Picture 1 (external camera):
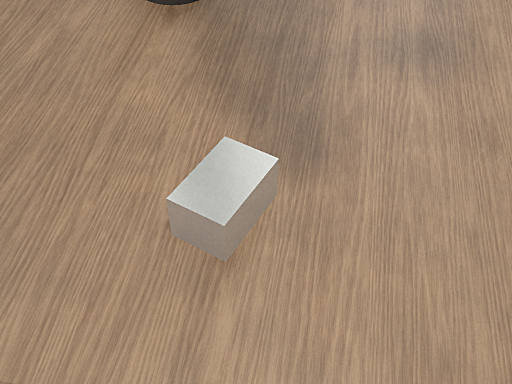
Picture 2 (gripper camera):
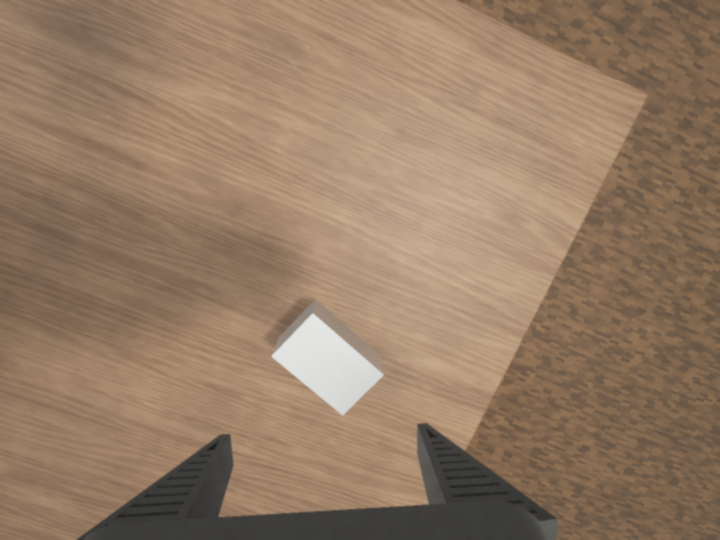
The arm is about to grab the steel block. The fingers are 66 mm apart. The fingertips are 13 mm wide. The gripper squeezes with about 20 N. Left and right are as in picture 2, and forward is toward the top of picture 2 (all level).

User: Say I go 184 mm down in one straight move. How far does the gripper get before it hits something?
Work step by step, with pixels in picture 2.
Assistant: Path of the gripper's tip: [325, 444] to [333, 300]
Height above the table: 218 mm to 34 mm
Nothing is in the way.
Answer: All the way
